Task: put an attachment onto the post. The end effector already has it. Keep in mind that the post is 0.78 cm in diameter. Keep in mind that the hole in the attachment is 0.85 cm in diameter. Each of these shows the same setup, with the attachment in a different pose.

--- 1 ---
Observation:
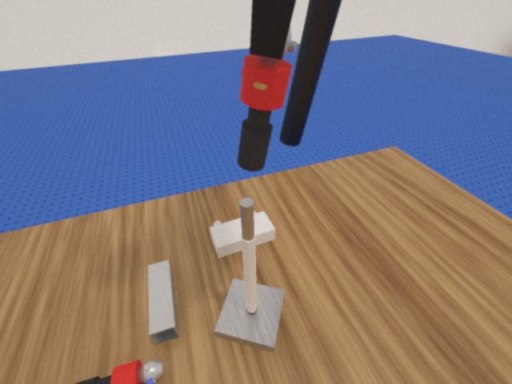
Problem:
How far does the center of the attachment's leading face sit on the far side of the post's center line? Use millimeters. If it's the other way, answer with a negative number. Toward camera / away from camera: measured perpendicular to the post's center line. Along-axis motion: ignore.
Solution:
8.0
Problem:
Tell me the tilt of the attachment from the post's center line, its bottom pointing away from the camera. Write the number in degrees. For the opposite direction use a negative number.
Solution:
4

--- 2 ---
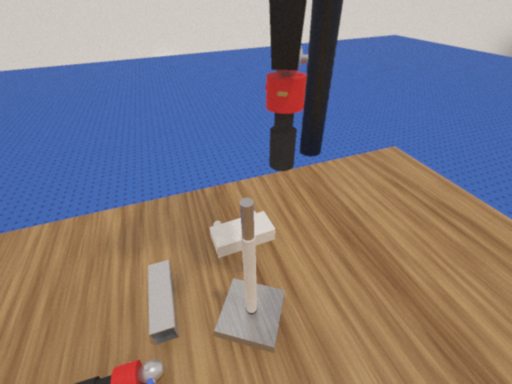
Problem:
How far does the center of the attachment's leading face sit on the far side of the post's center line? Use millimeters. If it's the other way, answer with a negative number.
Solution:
23.6
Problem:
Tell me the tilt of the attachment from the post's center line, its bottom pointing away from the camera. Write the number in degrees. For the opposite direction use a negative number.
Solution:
-4

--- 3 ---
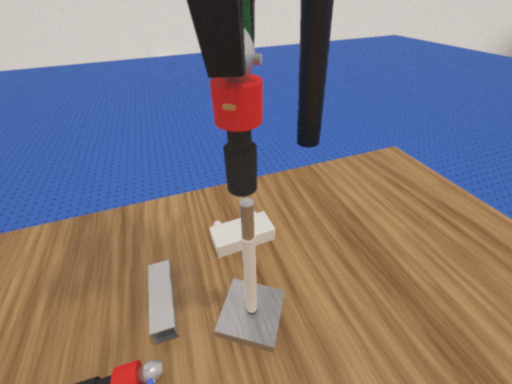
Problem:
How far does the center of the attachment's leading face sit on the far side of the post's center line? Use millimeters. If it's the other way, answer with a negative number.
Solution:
-7.7
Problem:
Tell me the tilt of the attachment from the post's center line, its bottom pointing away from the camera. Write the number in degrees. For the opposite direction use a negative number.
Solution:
0

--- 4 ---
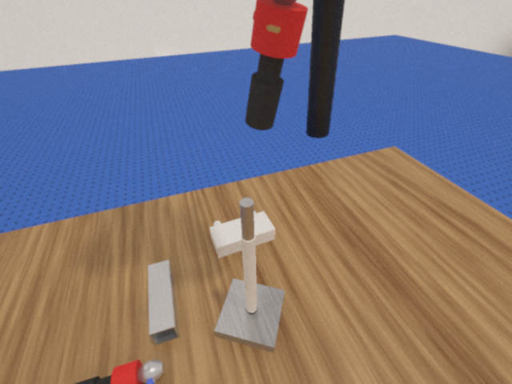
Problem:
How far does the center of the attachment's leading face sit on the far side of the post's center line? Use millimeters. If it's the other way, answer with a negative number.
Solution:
16.4
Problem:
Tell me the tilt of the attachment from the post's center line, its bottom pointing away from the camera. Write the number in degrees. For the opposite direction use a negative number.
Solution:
7

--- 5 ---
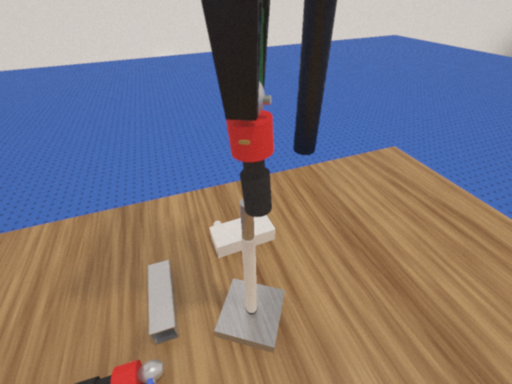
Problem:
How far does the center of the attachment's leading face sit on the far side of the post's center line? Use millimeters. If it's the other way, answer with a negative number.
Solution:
-5.9
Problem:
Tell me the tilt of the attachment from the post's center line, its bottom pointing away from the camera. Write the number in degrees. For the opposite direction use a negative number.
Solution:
-2
